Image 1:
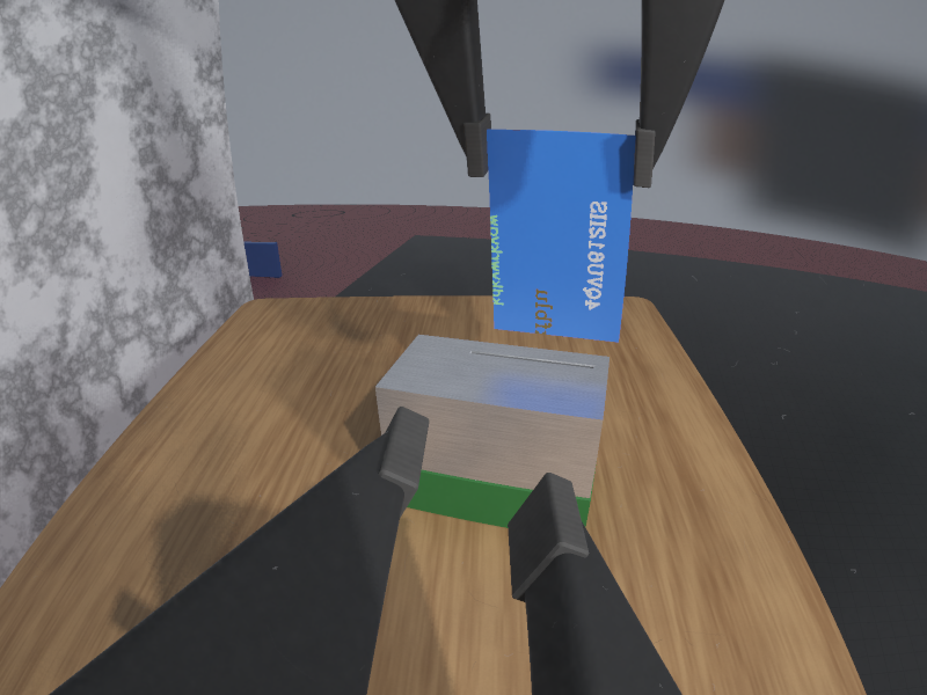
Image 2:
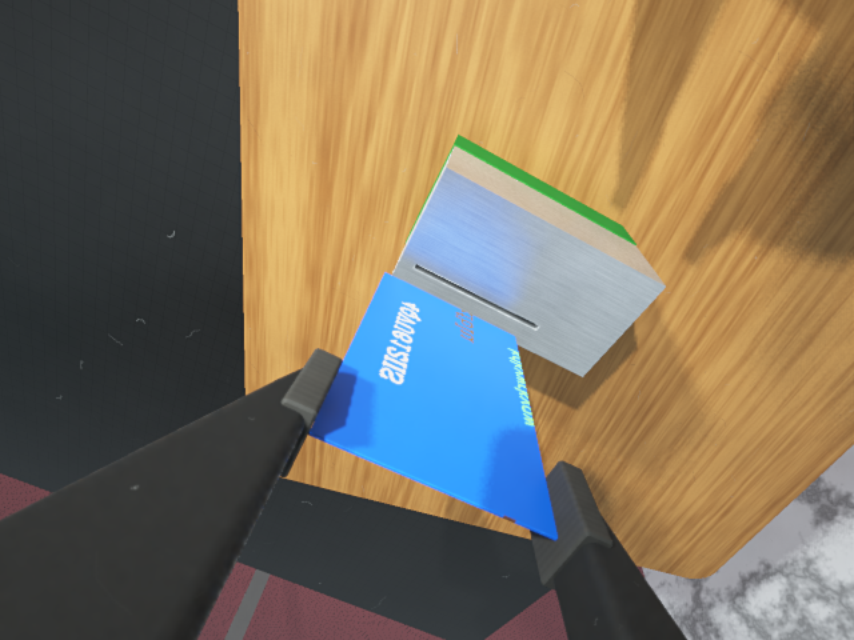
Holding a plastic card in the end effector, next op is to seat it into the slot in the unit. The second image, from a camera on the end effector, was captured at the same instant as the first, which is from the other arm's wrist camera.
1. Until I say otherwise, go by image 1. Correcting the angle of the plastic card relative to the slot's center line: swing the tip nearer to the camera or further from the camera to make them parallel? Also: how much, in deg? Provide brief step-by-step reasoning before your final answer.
Tip at (555, 335)
50 mm back along its center line: (559, 223)
If it were straight, that would be at (561, 220)
The difference has a component of 3.1 px nearer to the camera
At about 0.63 px/mm, that's 3.1 / 0.63 = 4.9 mm
Its rear end leans asin(4.9 / 50) = 6° that way, so its tip points further from the camera
Answer: Nearer, 6°
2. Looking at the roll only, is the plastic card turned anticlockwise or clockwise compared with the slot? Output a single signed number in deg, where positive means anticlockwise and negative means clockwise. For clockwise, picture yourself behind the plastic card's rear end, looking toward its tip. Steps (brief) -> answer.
Across its tip, its midline runs from (497, 329) to (615, 341)
Matched to the slot, that would run from (497, 329) to (615, 341)
So it's rolled about 0°
Answer: 0
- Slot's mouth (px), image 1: (531, 359)
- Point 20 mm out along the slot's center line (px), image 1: (533, 317)
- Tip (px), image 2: (451, 305)
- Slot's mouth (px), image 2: (477, 297)
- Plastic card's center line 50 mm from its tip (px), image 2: (445, 383)
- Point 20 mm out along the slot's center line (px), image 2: (475, 324)
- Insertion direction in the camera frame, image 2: [0.13, -0.52, 0.85]
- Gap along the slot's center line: 12.2 mm
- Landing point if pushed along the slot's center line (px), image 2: (453, 290)
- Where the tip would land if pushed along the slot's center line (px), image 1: (554, 360)
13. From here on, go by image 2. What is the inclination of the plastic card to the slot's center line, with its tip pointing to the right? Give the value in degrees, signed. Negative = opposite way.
-2
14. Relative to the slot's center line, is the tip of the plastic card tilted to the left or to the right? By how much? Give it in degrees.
Left, 2°
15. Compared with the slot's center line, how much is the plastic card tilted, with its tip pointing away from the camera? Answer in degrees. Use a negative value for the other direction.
5
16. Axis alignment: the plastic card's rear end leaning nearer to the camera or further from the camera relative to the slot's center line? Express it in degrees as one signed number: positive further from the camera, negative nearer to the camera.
-5
